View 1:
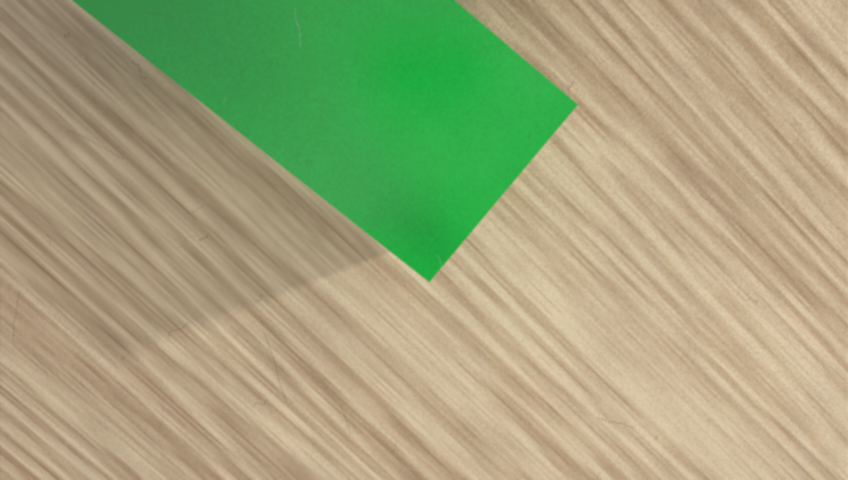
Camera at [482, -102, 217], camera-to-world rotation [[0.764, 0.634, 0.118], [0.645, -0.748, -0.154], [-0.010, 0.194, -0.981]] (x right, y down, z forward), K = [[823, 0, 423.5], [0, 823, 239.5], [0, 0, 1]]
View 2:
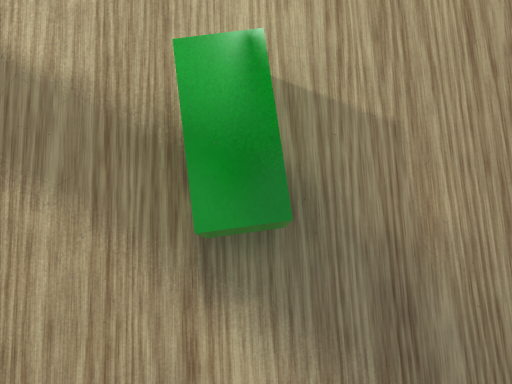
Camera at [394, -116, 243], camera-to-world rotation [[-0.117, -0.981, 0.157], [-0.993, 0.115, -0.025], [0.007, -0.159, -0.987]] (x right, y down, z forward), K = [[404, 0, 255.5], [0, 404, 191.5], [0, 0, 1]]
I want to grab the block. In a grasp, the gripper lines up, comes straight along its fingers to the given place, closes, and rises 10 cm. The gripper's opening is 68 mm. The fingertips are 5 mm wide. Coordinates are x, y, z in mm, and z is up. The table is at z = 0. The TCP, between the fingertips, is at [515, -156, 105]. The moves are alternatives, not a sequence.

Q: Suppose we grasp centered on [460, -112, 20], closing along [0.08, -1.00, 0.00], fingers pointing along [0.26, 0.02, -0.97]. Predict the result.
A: It's held firmly, and lifts cleanly.

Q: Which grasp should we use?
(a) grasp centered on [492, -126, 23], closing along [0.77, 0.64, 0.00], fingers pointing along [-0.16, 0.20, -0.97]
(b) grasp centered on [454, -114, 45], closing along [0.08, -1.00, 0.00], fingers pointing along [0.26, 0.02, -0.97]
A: (b)
